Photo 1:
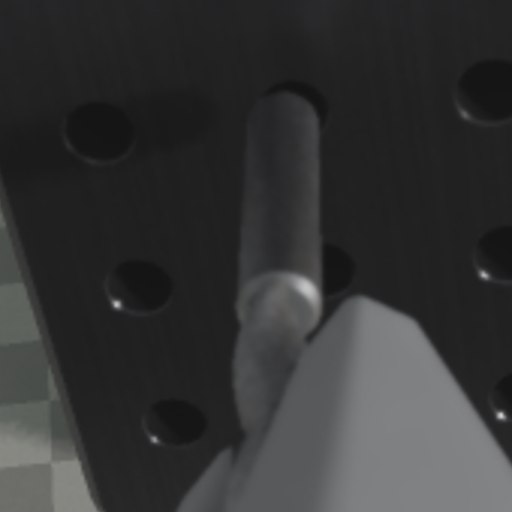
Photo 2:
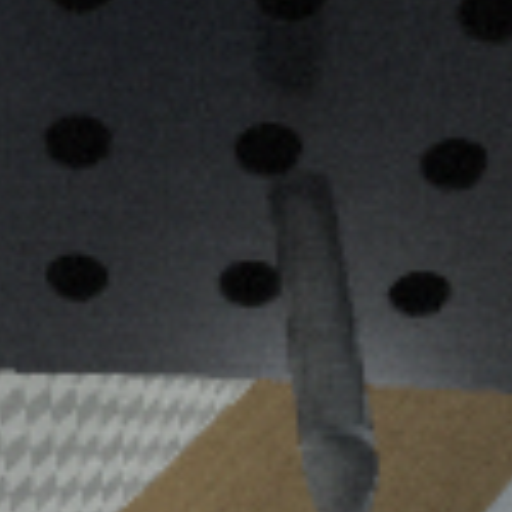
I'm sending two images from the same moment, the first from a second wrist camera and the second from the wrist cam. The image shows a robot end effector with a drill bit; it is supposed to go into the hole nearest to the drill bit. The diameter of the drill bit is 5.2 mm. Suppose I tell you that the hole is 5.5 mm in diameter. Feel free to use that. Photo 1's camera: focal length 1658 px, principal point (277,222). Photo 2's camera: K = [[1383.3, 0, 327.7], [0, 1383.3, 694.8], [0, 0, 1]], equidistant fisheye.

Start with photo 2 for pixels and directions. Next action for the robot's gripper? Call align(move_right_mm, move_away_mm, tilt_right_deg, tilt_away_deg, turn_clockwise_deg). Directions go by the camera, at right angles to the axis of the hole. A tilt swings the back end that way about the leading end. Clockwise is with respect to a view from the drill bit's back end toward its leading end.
align(-2.3, -0.3, -4, -4, 0)
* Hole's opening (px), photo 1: (292,113)
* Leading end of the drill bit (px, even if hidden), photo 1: (282,120)
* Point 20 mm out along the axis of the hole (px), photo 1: (274,269)
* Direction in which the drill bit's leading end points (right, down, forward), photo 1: [0.01, -0.51, 0.86]
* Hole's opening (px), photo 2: (268,150)
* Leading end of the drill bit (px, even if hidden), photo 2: (299,188)
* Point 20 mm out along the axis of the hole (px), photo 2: (275,324)
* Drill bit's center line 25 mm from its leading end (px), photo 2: (337,444)
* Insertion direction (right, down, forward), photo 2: [-0.05, -0.88, 0.48]
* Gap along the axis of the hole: 5 mm
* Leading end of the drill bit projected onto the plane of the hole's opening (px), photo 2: (296,152)
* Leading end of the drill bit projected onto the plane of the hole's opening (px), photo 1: (286,88)
